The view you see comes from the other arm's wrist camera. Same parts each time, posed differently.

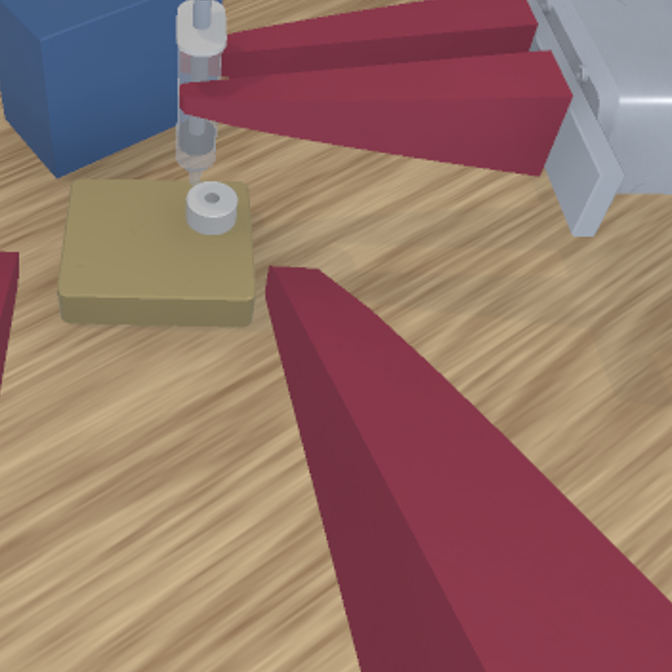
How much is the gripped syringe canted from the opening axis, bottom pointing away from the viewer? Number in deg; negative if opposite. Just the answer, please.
2
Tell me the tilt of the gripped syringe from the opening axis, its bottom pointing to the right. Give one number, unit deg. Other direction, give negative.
0
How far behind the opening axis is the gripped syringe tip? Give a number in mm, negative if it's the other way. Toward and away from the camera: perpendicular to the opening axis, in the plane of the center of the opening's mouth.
1.8

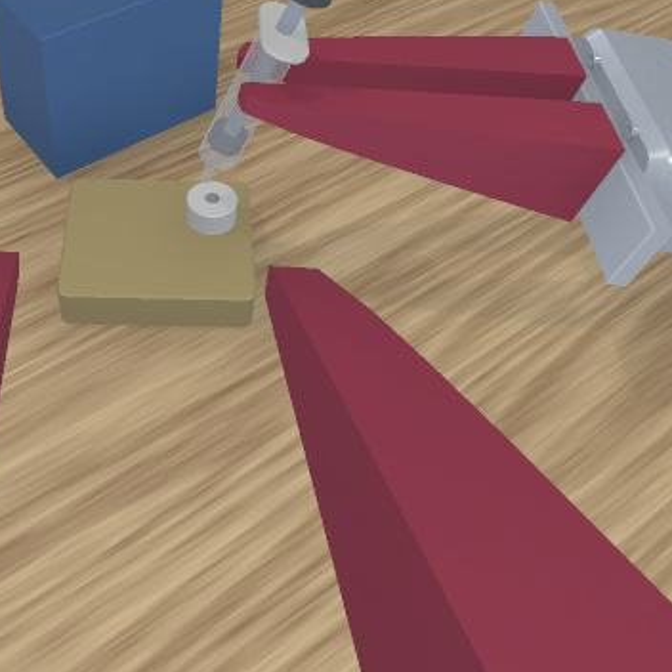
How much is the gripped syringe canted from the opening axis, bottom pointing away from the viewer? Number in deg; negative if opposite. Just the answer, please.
1
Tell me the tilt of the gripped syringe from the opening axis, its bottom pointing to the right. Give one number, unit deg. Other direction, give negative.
-18
